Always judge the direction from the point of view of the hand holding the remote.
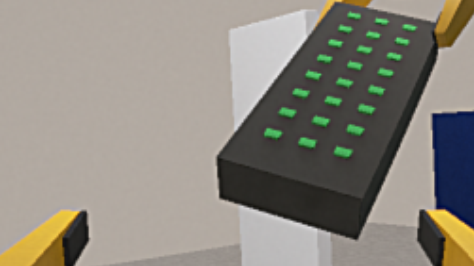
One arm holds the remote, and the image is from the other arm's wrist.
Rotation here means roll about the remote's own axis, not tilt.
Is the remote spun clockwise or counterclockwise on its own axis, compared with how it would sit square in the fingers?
counterclockwise
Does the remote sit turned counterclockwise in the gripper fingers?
yes
